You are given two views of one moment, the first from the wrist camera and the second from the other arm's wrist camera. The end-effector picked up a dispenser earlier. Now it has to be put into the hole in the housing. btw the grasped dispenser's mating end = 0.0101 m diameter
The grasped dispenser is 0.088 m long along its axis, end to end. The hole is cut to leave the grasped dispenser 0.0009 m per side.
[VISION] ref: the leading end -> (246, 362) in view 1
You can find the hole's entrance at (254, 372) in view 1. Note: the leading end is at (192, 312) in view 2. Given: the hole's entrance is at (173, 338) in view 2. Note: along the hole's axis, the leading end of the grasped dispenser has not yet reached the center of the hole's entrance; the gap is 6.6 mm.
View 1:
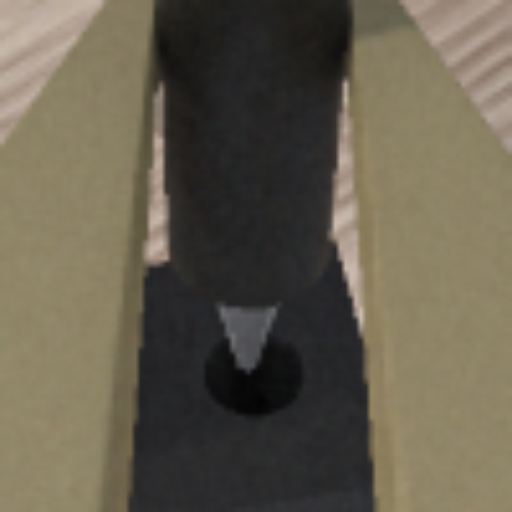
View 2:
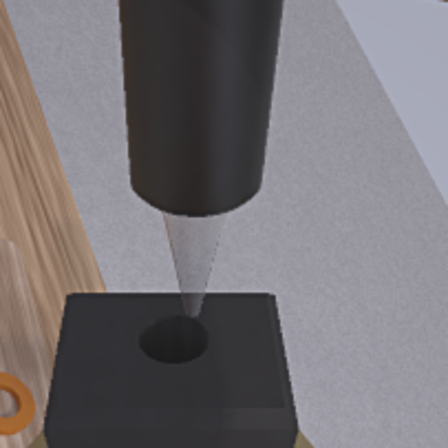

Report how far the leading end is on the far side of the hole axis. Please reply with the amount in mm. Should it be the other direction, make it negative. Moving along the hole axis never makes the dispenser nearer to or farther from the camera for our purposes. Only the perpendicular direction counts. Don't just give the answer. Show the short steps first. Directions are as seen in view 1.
View 1: leading end at (246, 362), hole at (254, 372)
View 2: leading end at (192, 312), hole at (173, 338)
Let g be the gap along the axis, d the offset away from view 1's camera, and s the offset to the right in view 1
s ≈ -0.9 mm
In view 1 it looks 1.1 mm out along the axis: 0.55 g + 0.83 d = 1.1
In view 2 it looks 4.0 mm out along the axis: 0.74 g + 0.11 d + 0.66 s = 4.0
Solving: g = 6.7 mm, d = -3.1 mm
Answer: -3.1
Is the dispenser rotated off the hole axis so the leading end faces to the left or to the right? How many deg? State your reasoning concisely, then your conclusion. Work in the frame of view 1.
Leading end at (246, 362)
50 mm back along its center line: (252, 33)
If it were straight, that would be at (246, 37)
The difference has a component of 6.2 px to the right
At about 11.36 px/mm, that's 6.2 / 11.36 = 0.5 mm
Its back end leans asin(0.5 / 50) = 1° that way, so its leading end points to the left
Answer: Left, 1 degree
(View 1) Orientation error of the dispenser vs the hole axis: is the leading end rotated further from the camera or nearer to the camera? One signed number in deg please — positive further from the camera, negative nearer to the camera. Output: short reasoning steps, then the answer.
If it were straight, the dispenser would be seen about 34° from end-on
It's seen about 34° from end-on
Its back end leans 34 - 34 = 0°
Answer: 0
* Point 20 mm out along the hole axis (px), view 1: (254, 268)
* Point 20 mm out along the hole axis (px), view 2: (174, 229)
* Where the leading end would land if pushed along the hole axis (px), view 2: (190, 344)
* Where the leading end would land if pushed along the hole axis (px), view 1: (246, 394)
